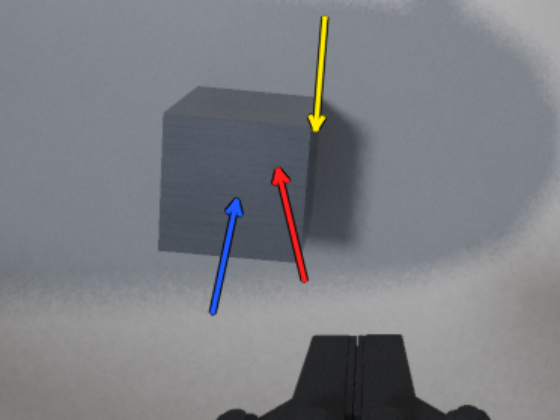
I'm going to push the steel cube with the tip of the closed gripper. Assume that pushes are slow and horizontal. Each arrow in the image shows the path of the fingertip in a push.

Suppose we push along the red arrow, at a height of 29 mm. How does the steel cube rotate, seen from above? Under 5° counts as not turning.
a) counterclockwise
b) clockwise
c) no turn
a
